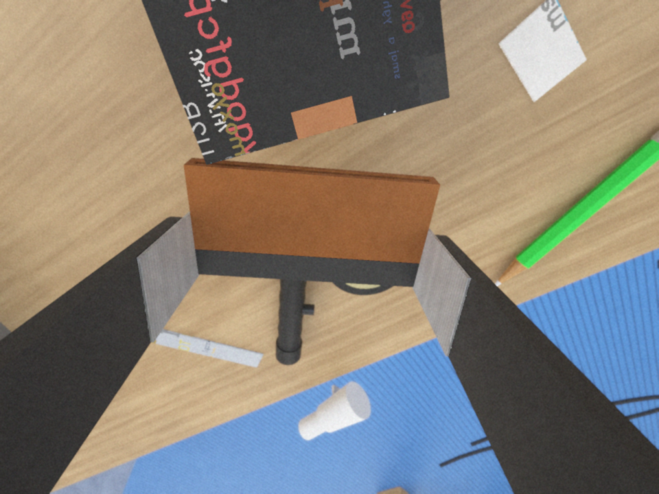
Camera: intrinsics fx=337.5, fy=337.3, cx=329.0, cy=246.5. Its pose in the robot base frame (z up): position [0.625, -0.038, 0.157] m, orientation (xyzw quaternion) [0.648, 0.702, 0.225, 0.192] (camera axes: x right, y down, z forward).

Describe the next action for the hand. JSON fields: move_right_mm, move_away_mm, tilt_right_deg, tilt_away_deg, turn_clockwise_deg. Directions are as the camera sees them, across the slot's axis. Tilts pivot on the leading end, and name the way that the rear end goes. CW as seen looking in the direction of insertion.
{"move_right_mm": -2.9, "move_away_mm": 1.1, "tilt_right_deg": 19, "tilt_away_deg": -7, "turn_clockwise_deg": 7}
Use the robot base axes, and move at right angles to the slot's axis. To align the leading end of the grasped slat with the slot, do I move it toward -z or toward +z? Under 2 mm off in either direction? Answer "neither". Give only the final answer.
neither
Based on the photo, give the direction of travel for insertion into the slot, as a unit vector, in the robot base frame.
[1.00, 0.00, 0.07]
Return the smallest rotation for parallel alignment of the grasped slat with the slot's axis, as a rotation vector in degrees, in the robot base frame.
[1, 7, -19]
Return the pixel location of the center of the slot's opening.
(315, 171)
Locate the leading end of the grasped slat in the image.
(328, 131)
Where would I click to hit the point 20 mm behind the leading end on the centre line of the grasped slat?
(309, 51)
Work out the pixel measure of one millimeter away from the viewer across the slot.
1.0
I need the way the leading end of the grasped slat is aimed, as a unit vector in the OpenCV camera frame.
[0.24, 0.89, 0.39]
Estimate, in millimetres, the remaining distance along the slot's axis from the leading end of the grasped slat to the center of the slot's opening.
12 mm
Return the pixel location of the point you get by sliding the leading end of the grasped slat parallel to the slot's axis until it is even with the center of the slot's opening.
(324, 173)
